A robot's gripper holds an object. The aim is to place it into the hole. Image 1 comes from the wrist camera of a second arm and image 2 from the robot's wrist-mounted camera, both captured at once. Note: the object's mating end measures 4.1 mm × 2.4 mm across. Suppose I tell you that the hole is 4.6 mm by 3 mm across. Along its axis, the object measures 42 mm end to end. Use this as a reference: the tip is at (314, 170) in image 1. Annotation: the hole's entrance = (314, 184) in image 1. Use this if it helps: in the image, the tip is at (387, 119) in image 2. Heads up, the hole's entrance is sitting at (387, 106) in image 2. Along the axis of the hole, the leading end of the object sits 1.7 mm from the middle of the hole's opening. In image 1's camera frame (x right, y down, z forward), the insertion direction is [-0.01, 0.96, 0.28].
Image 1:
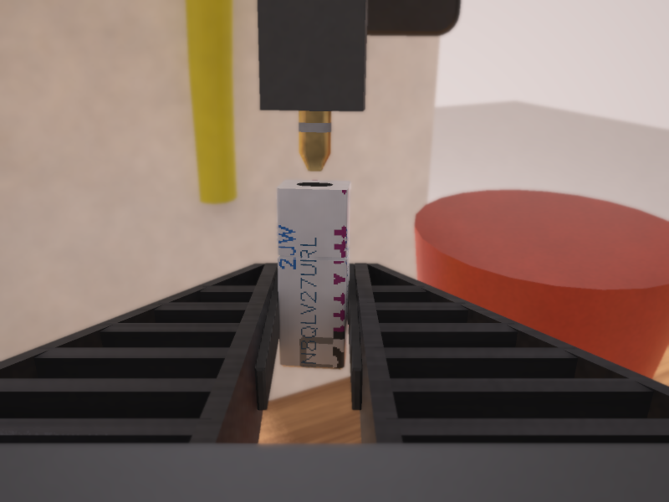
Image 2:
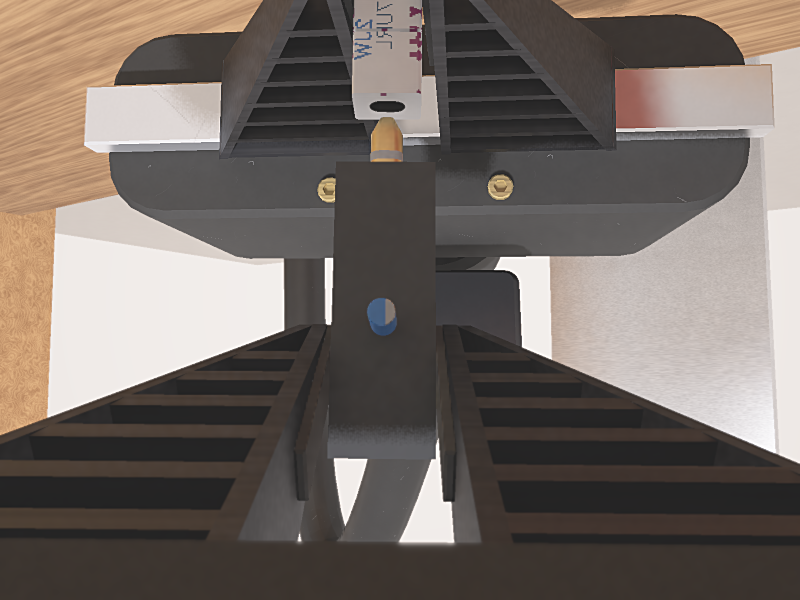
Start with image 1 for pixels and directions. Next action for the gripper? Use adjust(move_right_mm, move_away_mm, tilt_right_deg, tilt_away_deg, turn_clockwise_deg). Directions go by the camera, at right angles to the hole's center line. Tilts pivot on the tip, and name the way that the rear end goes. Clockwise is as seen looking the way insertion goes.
adjust(0.0, 0.0, 0, 0, 0)
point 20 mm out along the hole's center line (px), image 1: (314, 13)
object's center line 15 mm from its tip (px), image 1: (314, 43)
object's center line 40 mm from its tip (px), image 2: (383, 437)
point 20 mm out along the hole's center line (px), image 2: (385, 256)
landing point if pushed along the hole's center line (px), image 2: (387, 106)
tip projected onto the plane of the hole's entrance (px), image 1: (314, 184)
